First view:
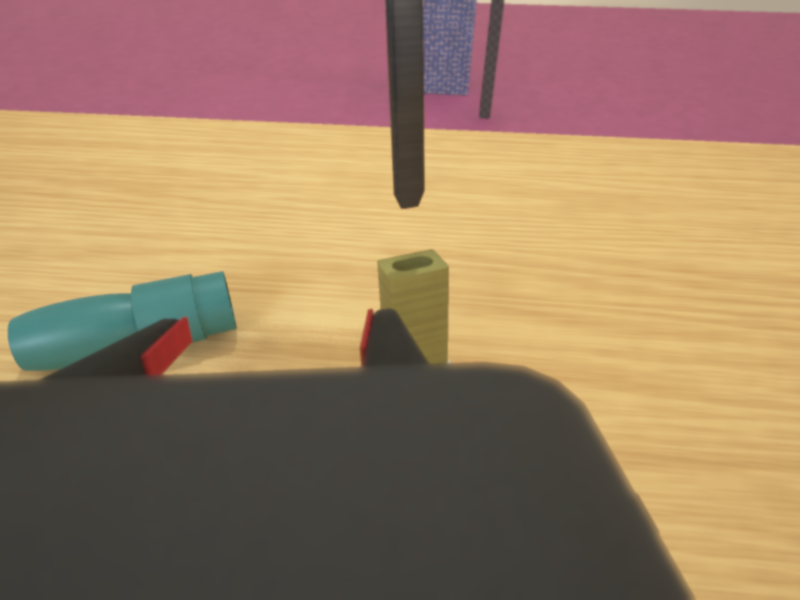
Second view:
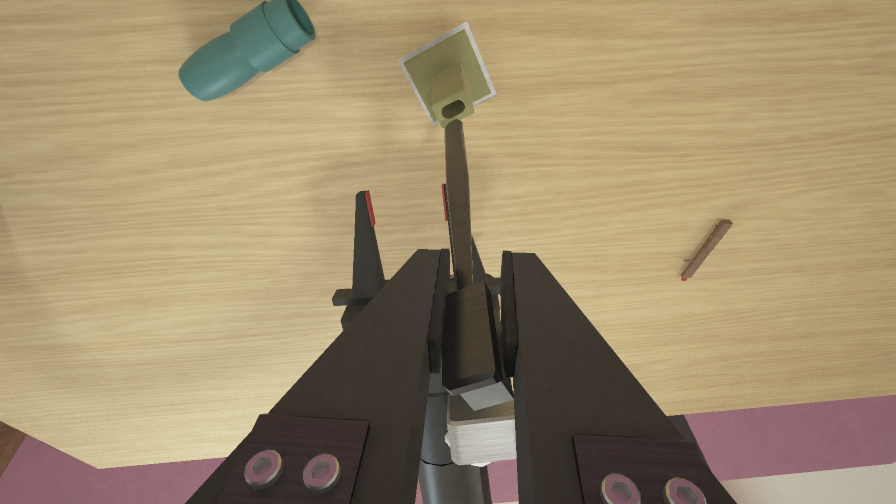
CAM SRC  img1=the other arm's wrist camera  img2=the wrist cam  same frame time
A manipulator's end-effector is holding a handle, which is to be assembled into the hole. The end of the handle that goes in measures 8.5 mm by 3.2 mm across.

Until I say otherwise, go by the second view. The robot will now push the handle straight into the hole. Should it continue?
Yes. It's lined up and straight, so guide it straight in.
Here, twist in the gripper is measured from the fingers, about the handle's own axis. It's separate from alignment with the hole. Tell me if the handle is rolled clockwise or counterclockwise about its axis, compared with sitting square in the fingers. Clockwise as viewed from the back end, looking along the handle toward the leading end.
Counterclockwise
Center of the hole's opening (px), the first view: (412, 263)
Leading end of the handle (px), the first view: (409, 206)
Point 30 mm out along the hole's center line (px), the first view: (409, 156)
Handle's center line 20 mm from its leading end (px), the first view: (407, 128)
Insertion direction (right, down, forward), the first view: [0.04, 0.84, 0.54]
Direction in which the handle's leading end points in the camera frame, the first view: [0.03, 0.84, 0.54]
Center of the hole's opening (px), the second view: (453, 109)
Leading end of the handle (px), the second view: (453, 122)
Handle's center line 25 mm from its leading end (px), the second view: (454, 146)
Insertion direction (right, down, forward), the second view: [-0.02, -0.62, 0.78]
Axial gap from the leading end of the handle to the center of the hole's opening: 16.8 mm
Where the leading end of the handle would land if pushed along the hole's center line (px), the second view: (452, 109)
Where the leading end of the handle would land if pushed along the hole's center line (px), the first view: (411, 263)
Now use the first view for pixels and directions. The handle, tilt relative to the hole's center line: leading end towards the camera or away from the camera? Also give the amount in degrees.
0.6 degrees away
